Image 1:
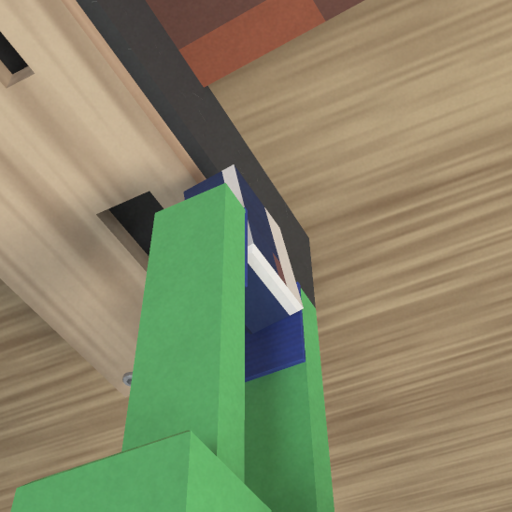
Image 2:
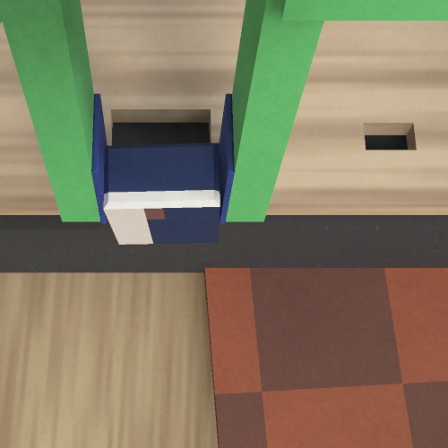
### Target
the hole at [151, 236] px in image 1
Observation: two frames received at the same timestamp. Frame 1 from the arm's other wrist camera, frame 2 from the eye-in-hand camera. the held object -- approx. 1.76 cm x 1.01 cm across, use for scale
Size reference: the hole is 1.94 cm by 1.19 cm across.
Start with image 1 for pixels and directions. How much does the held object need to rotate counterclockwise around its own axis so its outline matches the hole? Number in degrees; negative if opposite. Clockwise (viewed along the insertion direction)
0

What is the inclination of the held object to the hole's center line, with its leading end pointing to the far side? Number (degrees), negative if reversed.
2

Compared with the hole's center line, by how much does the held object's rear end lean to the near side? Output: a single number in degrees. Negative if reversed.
2

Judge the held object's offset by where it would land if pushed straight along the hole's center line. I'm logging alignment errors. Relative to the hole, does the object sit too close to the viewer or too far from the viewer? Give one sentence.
It sits too close to the viewer.

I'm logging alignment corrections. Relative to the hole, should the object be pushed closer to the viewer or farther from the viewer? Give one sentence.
It should be pushed farther from the viewer.

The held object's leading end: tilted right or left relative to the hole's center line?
left

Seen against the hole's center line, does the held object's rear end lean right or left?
right
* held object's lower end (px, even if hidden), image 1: [232, 207]
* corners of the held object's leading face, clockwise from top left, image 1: [189, 189], [231, 167], [272, 224], [233, 244]
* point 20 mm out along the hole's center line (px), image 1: [139, 315]
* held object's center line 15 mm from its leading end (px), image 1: [245, 264]
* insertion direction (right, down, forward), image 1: [-0.01, -0.63, 0.78]
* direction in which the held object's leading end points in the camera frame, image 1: [-0.17, -0.60, 0.78]
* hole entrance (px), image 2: [160, 136]
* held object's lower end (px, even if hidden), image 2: [168, 217]
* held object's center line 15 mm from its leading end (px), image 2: [163, 189]
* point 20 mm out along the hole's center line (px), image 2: [160, 71]
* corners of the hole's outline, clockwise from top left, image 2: [110, 109], [210, 109], [211, 163], [109, 163]
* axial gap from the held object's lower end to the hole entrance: 3.3 mm
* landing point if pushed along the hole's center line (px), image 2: [168, 225]
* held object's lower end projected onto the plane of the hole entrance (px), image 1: [232, 195]
